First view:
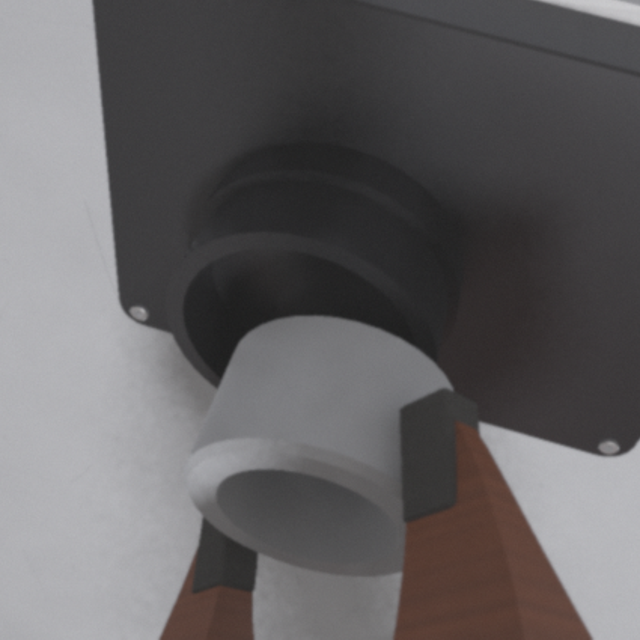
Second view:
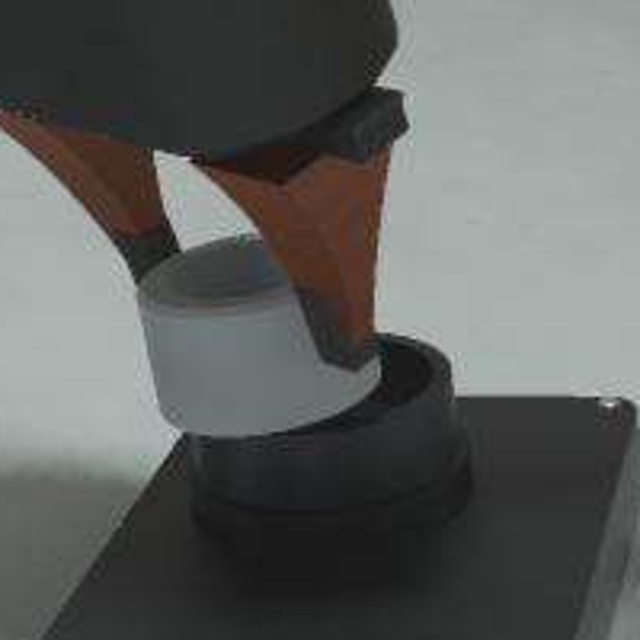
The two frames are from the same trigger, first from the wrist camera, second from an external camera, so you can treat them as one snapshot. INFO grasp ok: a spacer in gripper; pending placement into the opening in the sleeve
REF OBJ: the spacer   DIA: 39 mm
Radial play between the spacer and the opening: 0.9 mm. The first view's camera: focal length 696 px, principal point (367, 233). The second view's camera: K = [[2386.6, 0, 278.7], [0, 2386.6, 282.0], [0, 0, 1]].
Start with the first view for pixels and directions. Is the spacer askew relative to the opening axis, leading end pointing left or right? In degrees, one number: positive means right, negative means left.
-1.1
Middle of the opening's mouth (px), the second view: (319, 380)
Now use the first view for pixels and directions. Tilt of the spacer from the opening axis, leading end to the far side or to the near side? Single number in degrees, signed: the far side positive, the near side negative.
-3.9
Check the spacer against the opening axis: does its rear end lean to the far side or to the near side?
Far side
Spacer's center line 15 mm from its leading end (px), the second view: (254, 308)
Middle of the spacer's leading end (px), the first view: (342, 392)
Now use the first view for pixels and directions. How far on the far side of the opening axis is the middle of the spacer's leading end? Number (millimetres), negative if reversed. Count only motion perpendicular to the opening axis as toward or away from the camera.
+5
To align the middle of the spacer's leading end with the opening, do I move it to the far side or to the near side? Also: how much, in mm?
5 mm to the near side
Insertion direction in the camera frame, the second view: [0.10, 0.93, 0.34]
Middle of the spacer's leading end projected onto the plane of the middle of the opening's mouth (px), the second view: (271, 401)
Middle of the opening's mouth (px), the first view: (297, 343)
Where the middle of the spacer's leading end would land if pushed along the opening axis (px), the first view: (345, 381)
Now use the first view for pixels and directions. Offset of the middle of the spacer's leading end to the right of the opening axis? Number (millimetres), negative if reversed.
+10
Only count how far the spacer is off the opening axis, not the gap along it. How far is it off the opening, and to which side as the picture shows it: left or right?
10 mm to the right
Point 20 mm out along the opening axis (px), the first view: (258, 443)
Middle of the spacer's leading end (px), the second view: (270, 388)
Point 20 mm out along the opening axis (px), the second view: (308, 274)
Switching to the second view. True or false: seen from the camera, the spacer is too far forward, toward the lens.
True
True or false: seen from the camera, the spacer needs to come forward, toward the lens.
False
